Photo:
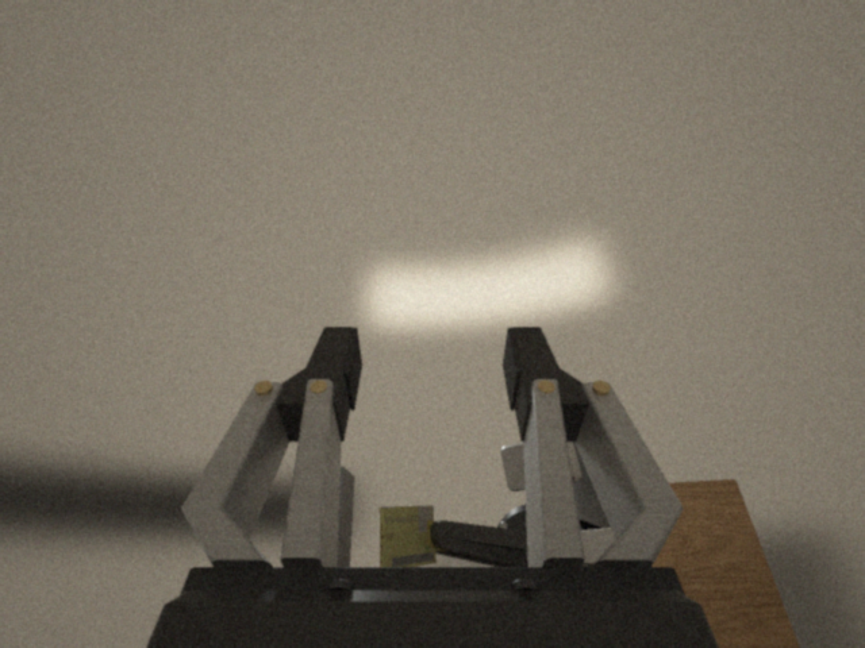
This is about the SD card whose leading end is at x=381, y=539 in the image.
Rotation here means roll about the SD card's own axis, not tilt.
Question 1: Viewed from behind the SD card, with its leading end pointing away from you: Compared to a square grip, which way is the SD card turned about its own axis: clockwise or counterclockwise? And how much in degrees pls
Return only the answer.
Counterclockwise, 4°
